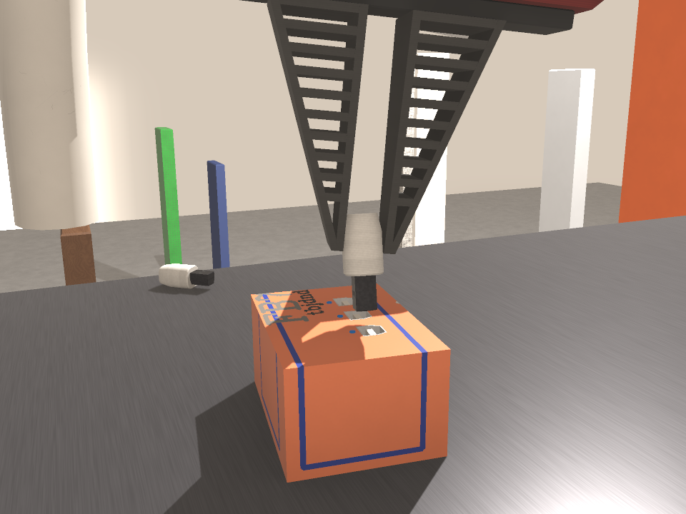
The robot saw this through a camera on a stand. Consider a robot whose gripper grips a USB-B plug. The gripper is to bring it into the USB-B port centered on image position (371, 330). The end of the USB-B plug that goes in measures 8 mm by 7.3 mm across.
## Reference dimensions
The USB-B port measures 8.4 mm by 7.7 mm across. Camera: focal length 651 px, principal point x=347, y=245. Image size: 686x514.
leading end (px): x=365, y=309
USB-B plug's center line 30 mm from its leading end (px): x=360, y=220
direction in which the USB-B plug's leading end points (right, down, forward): [0.05, 1.00, 0.05]
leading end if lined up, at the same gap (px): x=371, y=314
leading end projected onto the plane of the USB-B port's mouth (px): x=365, y=324
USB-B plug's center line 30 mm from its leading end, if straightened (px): x=365, y=222
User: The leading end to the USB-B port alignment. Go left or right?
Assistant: right
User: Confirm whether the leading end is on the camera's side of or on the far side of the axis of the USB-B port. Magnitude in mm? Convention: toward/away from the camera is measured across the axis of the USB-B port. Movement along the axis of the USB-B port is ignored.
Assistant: far side, 5 mm
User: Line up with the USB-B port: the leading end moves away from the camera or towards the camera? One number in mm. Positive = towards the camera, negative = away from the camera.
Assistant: +5
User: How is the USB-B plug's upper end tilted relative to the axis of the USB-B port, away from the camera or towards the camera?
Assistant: away
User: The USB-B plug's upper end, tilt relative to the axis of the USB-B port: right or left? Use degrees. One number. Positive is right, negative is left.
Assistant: -3
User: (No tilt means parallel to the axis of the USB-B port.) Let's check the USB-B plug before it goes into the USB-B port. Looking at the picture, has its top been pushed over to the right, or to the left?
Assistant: Left
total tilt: 11°
